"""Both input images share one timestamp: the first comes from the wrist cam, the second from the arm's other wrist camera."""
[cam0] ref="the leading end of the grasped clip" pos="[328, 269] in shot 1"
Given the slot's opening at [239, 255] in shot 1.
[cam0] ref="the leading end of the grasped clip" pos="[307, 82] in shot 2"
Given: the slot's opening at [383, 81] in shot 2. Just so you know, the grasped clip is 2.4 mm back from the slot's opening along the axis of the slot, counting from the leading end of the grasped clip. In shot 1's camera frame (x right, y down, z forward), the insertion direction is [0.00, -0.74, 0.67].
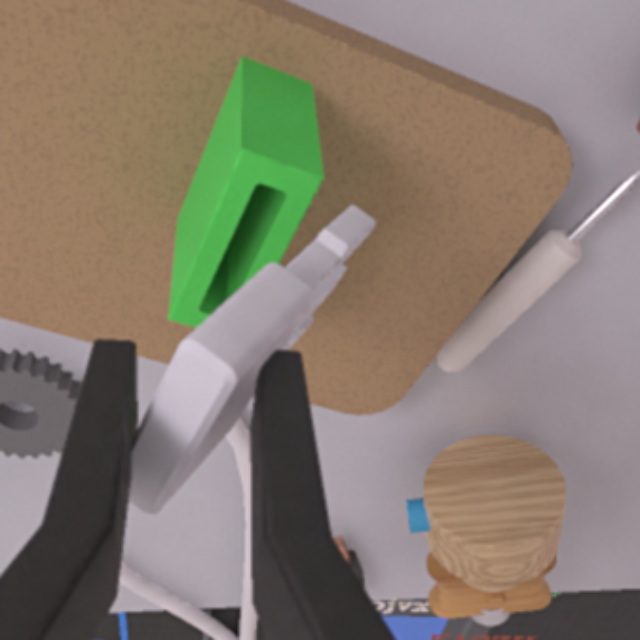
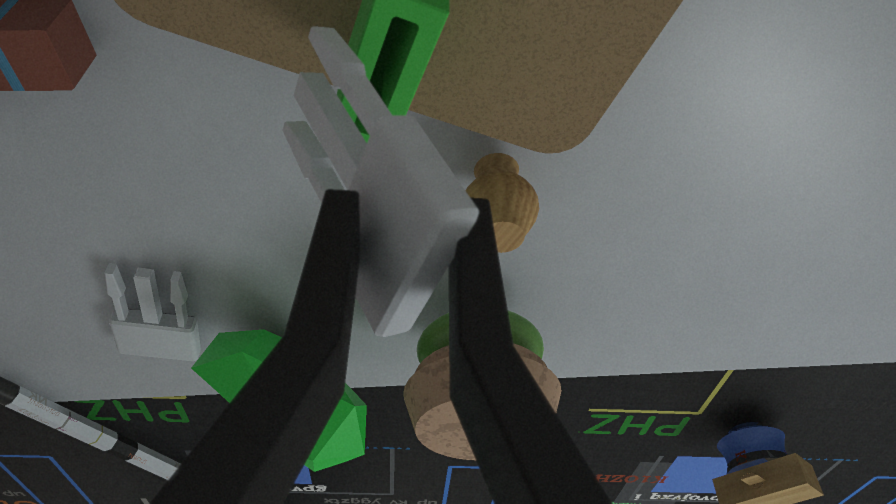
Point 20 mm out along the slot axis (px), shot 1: [239, 334]
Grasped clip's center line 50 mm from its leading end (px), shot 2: [420, 272]
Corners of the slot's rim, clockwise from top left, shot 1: [256, 181], [288, 192], [225, 319], [197, 311]
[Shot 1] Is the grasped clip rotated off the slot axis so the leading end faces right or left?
Right
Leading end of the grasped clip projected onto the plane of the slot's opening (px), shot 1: [327, 261]
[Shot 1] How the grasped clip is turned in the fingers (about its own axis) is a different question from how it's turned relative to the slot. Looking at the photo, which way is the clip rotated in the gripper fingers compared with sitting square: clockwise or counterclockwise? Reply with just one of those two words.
clockwise
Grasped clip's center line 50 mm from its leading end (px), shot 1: [173, 431]
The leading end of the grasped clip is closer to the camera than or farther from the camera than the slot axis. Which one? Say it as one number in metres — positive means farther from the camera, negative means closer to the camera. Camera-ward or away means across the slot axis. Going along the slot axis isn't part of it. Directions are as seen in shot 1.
+0.0024
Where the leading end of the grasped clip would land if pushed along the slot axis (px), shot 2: [309, 76]
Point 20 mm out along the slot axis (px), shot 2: [377, 142]
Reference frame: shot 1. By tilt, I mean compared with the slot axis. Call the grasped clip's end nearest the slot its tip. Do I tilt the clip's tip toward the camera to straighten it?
Yes.
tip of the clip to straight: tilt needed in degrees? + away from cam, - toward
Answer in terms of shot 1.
-12°
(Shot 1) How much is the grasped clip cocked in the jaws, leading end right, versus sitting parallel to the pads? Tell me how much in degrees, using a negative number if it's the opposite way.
+29
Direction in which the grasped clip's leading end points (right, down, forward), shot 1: [0.47, -0.54, 0.70]
